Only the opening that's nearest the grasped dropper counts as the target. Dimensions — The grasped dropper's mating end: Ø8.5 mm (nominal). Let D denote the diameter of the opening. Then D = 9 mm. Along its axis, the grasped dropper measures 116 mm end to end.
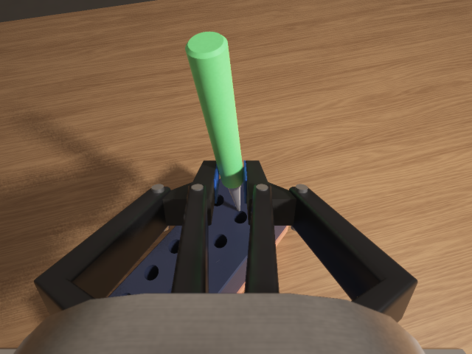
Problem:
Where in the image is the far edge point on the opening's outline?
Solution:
[239, 210]

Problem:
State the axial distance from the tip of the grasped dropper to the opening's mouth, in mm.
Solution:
0.2 mm

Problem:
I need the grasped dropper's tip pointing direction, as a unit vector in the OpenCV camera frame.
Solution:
[0.09, 0.51, 0.86]

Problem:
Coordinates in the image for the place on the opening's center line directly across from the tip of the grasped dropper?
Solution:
[240, 217]

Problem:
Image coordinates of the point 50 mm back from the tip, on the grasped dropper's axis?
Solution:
[230, 170]

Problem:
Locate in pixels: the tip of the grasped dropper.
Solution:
[238, 210]

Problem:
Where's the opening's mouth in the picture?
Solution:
[240, 217]

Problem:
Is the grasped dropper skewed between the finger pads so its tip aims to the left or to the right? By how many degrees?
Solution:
Right, 5.1°

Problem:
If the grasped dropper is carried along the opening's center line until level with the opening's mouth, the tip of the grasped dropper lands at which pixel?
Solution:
[238, 210]

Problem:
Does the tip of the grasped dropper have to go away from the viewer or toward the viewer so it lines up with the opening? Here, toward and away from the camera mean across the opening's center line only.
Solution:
Toward
